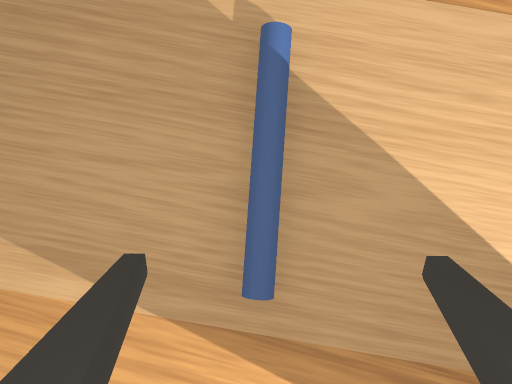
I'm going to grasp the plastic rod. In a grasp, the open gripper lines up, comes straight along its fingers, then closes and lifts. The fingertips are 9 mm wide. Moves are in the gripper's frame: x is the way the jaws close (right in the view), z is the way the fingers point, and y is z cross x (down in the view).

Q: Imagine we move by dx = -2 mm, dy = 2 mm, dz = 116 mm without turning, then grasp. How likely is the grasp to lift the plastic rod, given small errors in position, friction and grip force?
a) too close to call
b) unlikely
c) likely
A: a

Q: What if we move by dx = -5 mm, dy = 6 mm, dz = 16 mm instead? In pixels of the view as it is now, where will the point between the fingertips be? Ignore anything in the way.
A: [267, 250]

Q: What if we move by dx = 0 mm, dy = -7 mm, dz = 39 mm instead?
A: [279, 187]

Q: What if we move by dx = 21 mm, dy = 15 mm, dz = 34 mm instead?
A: [329, 242]

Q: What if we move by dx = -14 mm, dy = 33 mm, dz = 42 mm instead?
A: [245, 265]
